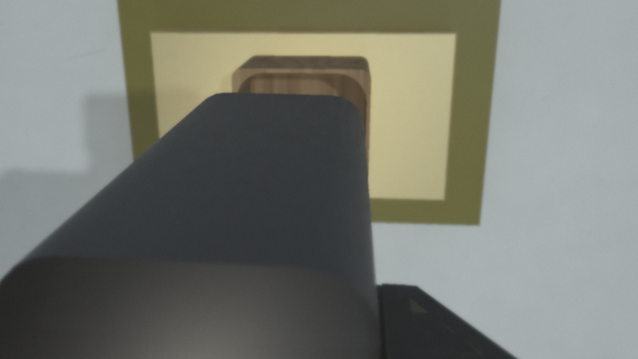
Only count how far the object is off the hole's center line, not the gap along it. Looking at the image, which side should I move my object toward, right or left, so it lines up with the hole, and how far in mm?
Right, 3 mm

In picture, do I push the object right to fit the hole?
Yes

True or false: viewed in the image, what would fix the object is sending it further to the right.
True

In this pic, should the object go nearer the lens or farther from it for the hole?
Farther

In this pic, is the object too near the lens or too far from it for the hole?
Too near
